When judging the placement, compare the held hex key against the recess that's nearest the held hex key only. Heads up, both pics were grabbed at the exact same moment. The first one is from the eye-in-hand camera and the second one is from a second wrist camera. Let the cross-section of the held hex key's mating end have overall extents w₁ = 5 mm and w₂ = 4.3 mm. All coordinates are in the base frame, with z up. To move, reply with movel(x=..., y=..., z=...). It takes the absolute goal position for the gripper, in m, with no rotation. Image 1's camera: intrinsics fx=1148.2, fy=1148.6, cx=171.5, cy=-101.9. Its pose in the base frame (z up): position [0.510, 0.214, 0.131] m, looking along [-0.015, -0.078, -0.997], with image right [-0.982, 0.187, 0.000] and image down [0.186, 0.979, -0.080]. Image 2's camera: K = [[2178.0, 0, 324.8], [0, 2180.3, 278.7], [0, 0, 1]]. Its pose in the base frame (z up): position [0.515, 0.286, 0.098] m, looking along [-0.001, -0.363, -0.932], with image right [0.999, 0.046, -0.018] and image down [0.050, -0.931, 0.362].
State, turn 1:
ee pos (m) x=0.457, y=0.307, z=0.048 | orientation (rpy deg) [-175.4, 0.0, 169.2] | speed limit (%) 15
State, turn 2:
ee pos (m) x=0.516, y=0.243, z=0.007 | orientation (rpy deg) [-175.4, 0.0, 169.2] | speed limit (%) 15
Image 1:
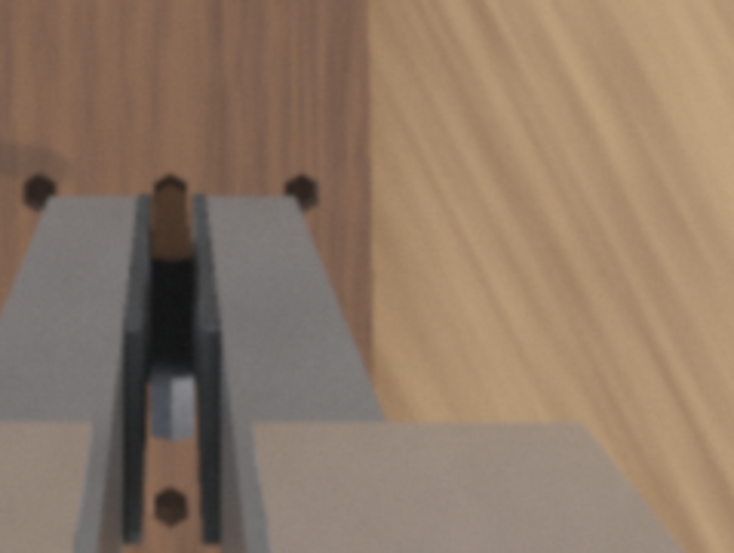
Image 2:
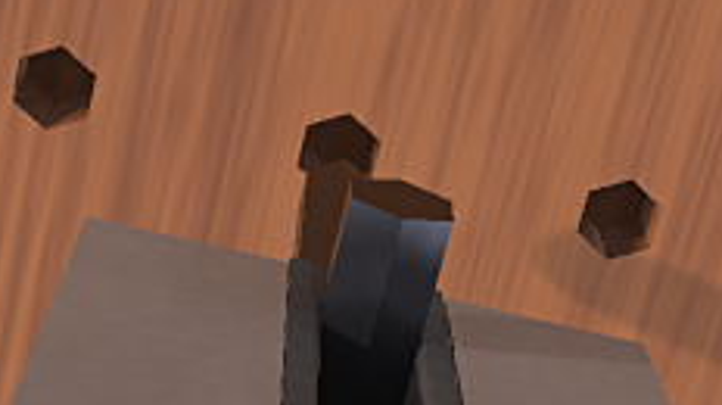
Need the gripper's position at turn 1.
x=0.457, y=0.307, z=0.048
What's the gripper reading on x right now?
0.516
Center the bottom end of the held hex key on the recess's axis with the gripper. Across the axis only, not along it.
movel(x=0.516, y=0.243, z=0.007)
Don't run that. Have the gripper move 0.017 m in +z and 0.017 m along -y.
movel(x=0.516, y=0.226, z=0.024)
